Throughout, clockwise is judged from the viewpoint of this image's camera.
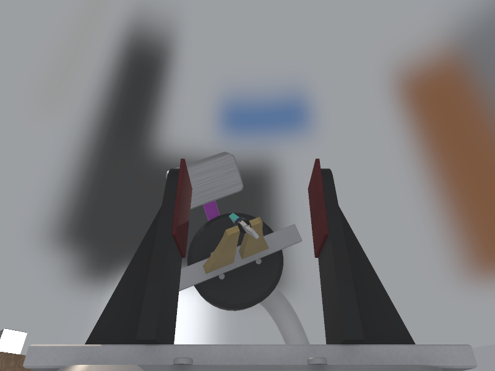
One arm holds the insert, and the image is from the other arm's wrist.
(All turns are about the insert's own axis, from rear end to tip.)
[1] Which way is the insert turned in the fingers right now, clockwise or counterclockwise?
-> Counterclockwise
